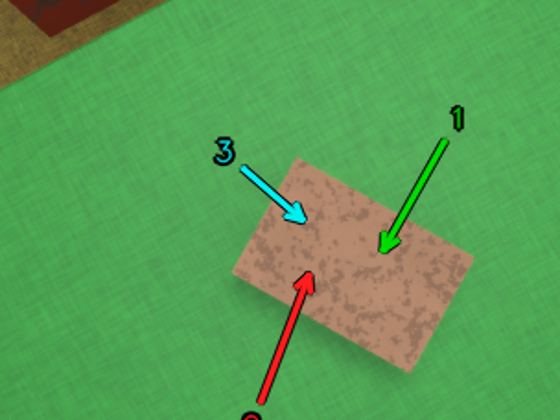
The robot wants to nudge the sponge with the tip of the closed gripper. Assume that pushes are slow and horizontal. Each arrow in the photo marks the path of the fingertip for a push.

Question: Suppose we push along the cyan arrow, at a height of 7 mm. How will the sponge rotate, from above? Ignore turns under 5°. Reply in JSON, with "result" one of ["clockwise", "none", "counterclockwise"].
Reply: {"result": "none"}
